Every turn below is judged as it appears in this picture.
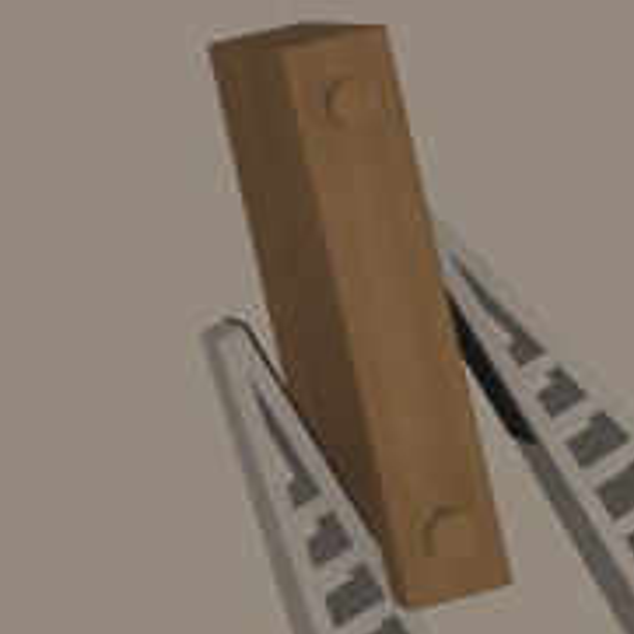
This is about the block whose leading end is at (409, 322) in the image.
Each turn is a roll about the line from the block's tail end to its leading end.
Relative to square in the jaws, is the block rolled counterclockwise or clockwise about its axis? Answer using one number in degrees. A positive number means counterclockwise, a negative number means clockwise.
-17.8

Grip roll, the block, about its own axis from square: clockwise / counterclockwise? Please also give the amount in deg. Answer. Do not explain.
17.8 degrees clockwise
